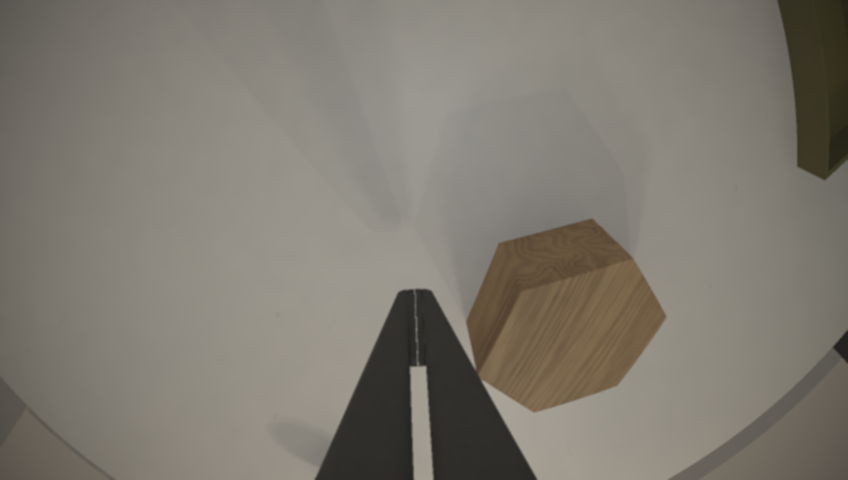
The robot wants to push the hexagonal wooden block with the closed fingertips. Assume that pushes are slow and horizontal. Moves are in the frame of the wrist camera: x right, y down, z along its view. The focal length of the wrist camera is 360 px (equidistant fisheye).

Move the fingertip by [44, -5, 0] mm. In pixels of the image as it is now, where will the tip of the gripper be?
[529, 279]

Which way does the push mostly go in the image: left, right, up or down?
right

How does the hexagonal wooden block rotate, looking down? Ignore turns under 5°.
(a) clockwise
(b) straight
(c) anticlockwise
a

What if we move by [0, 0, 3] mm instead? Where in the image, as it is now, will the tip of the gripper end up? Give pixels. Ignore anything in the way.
[415, 291]

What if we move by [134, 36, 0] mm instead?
[694, 354]

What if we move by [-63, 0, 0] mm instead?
[259, 289]
